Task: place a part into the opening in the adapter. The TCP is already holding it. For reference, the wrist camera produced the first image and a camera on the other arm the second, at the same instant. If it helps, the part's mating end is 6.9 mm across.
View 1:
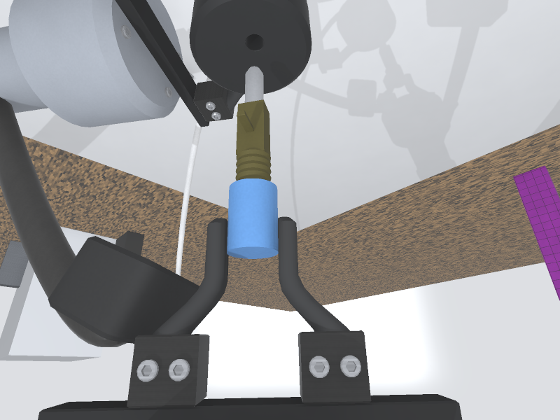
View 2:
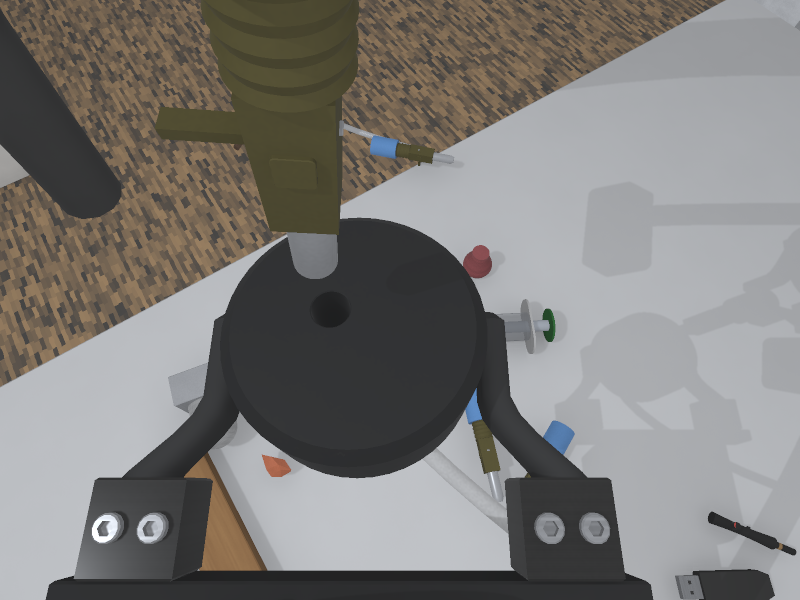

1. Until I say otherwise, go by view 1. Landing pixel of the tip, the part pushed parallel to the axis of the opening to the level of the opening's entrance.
[254, 42]
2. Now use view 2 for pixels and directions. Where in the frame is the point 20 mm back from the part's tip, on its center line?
[306, 189]
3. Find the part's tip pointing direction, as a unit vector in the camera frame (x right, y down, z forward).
[-0.09, 0.40, 0.91]
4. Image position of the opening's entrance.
[330, 308]
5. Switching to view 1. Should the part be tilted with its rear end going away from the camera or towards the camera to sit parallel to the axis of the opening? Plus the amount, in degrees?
5.7 degrees towards
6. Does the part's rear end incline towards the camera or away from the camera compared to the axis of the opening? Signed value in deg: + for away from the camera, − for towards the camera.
5.7
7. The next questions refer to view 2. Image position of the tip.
[316, 266]
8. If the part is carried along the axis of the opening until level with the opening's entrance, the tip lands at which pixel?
[329, 308]
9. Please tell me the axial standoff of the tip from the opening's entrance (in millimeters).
16.1
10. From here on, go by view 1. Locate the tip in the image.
[254, 70]
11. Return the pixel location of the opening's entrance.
[254, 42]
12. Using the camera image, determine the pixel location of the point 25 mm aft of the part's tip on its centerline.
[253, 125]
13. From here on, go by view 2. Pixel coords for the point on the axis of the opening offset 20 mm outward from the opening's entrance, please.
[313, 253]
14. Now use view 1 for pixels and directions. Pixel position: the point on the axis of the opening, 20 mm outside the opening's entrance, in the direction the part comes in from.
[254, 78]
